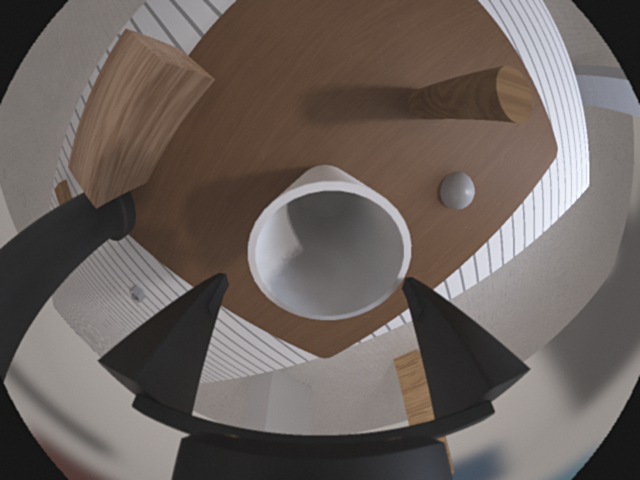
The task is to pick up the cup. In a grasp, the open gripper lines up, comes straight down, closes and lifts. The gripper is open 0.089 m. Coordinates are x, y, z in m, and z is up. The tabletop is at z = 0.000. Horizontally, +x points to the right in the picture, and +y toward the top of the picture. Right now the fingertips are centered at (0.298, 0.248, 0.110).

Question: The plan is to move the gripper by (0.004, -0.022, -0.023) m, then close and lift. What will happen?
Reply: It slips out as the fingers close.

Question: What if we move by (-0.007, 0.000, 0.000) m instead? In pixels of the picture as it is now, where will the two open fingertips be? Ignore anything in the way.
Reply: (216, 278) and (391, 283)

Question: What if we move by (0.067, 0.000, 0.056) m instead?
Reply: (387, 392) and (546, 340)
